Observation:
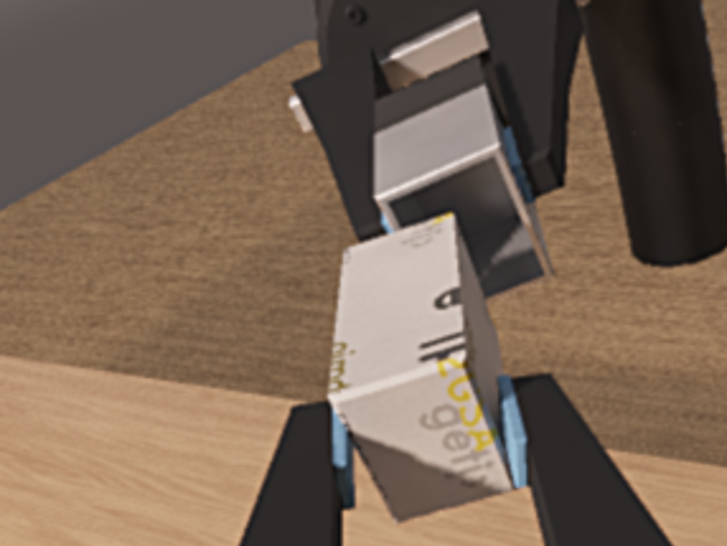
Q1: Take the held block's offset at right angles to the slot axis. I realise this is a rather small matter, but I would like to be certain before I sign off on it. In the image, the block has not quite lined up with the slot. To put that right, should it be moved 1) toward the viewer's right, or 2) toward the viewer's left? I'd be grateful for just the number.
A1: 1
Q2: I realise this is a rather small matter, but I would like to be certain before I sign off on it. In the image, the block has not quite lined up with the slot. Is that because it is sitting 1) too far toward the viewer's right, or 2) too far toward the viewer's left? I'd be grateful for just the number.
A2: 2
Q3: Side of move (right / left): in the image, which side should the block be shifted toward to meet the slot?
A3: Right
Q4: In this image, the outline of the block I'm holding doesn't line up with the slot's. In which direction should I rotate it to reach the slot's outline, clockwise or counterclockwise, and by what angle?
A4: Counterclockwise, 4.5°.
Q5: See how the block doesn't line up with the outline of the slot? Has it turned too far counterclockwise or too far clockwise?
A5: clockwise
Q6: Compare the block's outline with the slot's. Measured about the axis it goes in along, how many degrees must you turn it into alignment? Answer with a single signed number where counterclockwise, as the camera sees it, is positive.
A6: +4.5 degrees
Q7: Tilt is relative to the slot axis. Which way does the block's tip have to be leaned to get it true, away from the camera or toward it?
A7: Toward
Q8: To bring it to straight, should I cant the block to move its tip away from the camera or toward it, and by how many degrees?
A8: Tip toward the camera, 2.6°
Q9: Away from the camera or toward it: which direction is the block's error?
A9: Away from the camera.
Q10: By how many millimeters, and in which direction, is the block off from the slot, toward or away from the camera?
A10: 4 mm away from the camera
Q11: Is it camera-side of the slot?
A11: No.
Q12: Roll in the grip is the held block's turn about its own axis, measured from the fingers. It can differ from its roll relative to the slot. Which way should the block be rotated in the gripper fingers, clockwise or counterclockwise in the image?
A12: Clockwise
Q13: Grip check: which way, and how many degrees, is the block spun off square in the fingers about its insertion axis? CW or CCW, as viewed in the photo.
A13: CCW 14.1°
